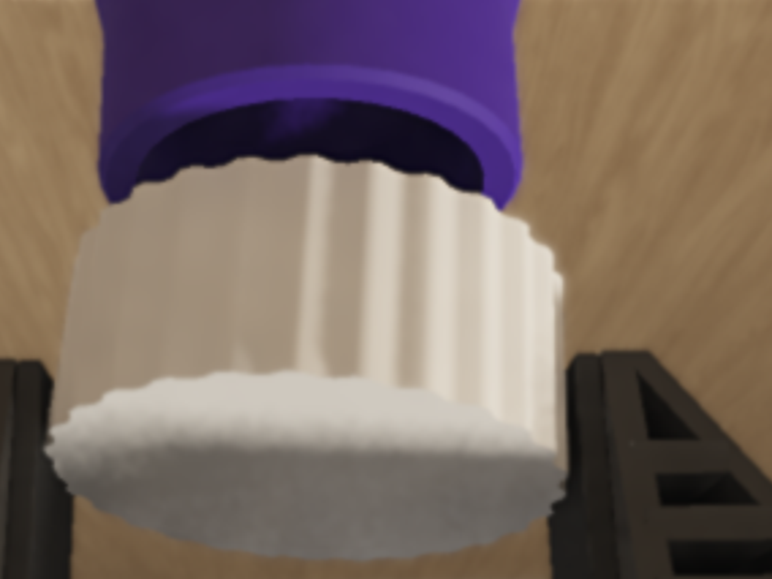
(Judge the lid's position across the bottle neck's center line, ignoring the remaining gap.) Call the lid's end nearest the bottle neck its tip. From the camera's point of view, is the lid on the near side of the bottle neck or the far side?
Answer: The far side.

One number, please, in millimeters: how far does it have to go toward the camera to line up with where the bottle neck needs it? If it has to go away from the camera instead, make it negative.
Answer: +6.7 mm

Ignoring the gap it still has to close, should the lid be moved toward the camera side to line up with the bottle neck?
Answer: Yes

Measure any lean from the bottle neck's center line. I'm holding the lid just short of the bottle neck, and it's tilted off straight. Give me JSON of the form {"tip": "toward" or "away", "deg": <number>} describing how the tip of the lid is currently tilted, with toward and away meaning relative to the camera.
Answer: {"tip": "away", "deg": 6}

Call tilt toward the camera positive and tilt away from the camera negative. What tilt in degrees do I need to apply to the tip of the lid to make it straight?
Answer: +6°

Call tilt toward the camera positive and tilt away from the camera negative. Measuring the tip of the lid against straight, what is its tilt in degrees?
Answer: -6°

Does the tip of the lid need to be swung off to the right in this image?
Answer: No.
